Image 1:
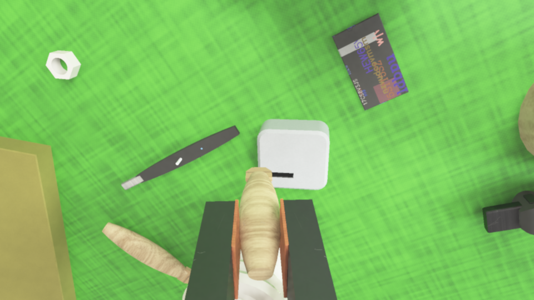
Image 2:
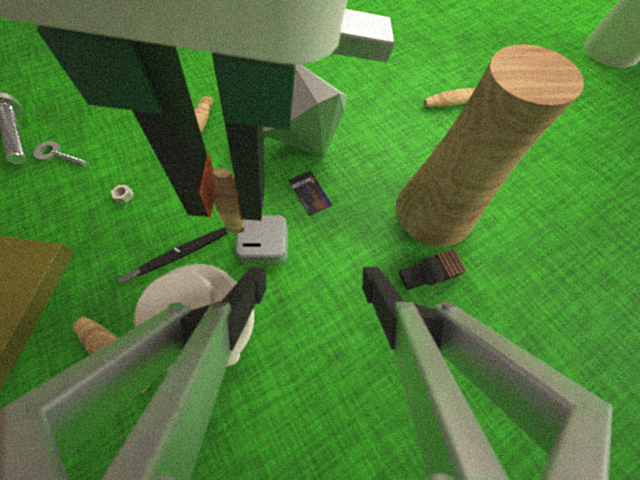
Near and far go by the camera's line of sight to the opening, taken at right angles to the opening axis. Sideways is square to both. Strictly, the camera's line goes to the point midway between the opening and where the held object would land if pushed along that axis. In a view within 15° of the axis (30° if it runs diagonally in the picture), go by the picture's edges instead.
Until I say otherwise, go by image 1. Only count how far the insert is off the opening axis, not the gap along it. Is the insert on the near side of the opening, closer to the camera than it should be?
Yes

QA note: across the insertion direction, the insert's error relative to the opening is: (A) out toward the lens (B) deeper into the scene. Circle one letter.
A

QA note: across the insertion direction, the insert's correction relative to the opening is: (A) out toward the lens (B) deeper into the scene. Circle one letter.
B

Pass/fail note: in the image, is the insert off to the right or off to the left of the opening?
Off to the left

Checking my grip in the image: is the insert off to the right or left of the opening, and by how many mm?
Left, 11.4 mm

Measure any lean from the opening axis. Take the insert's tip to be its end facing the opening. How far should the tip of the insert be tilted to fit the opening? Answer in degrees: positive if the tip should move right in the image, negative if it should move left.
+9°

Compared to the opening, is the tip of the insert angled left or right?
Left.

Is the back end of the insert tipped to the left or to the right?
right
